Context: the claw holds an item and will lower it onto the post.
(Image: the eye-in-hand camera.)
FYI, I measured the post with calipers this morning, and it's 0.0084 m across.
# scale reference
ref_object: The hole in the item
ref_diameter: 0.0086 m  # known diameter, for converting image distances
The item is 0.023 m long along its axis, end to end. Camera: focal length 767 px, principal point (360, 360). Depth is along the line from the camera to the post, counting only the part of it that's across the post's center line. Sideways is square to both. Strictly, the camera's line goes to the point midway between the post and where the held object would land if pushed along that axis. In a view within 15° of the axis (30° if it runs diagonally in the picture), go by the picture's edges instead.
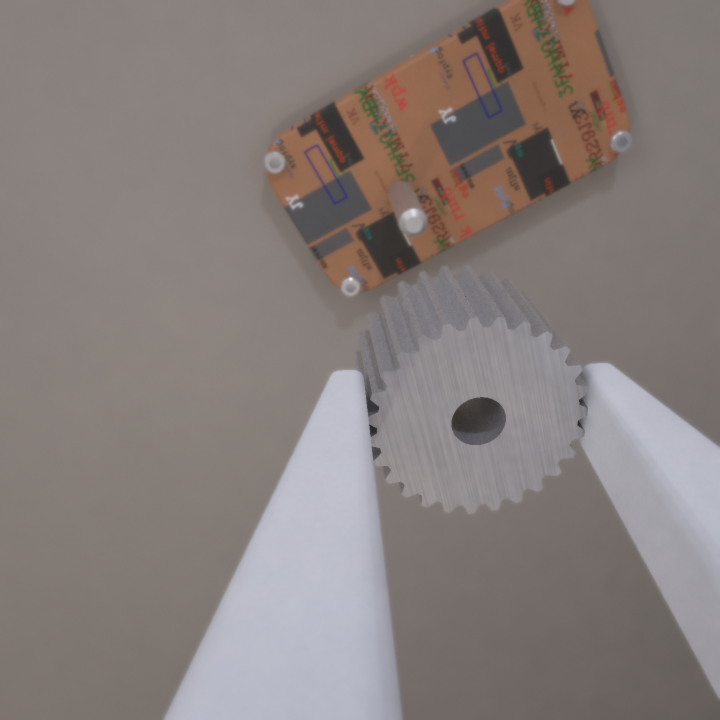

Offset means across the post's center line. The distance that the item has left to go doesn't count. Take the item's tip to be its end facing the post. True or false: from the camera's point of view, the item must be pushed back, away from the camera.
True

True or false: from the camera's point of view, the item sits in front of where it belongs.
True

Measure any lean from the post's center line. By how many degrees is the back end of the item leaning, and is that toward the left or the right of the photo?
2°, toward the right.

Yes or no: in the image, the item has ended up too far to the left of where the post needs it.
Yes

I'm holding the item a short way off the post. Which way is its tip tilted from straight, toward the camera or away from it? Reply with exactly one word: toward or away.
away
